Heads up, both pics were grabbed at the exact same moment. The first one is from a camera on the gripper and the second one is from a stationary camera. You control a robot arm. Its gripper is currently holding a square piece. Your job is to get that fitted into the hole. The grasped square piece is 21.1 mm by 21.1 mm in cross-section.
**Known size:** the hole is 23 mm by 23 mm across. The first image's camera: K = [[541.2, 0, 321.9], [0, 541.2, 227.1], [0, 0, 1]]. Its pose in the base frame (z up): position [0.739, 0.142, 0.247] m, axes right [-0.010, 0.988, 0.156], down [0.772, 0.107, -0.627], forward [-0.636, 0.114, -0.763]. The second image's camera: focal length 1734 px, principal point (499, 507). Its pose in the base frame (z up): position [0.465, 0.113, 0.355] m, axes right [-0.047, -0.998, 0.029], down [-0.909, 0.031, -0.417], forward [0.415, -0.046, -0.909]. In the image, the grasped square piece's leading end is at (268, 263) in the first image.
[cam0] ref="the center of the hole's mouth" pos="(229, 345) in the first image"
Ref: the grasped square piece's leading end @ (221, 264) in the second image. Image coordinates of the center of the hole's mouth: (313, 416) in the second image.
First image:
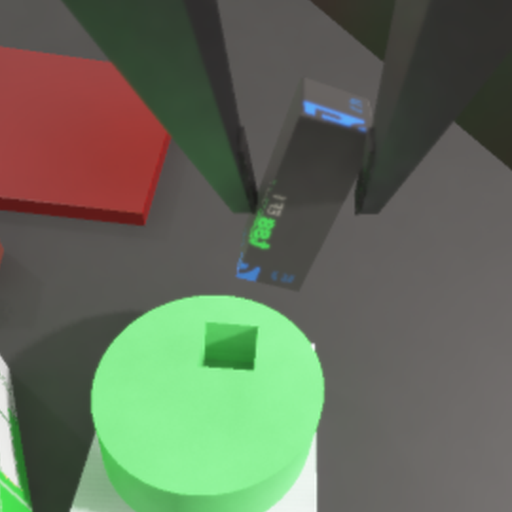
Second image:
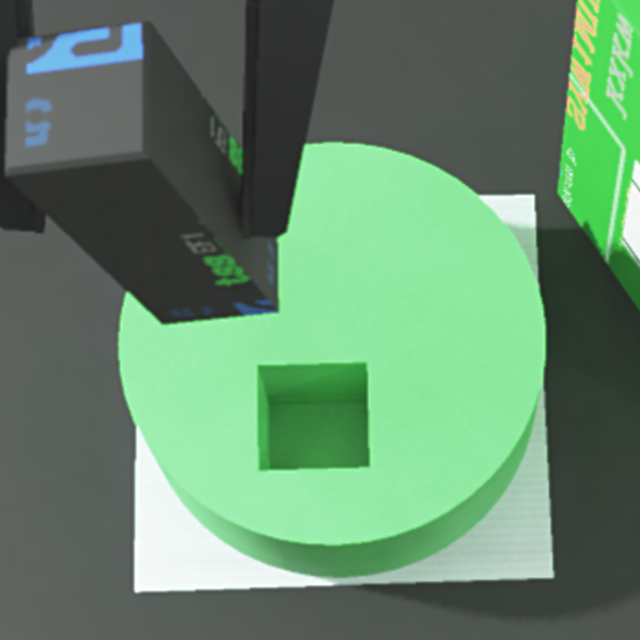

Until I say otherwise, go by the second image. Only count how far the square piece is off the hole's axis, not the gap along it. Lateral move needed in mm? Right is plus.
9.4 mm

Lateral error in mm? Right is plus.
-9.4 mm

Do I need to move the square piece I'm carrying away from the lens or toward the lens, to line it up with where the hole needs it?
I need to move it toward the lens.

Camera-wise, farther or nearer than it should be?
Farther

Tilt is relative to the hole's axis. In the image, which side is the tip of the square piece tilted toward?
Right
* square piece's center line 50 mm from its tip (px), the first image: (320, 144)
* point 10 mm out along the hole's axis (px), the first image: (230, 330)
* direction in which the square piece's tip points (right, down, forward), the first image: [-0.35, 0.72, 0.60]
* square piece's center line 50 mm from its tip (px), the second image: (112, 137)
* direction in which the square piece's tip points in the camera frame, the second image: [0.17, 0.24, 0.96]
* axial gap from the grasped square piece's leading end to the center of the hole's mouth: 59.5 mm
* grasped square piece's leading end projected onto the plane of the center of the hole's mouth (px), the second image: (255, 375)
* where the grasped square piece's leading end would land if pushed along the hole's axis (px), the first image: (255, 366)
